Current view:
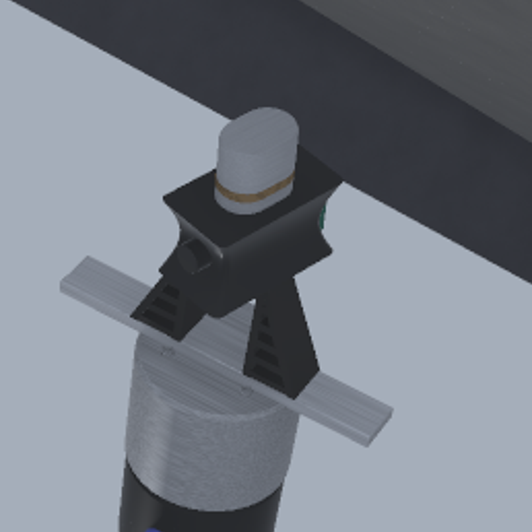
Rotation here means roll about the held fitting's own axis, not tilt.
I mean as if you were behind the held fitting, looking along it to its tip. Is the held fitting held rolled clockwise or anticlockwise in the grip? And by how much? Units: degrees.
Anticlockwise, 18 degrees

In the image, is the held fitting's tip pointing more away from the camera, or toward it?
Toward
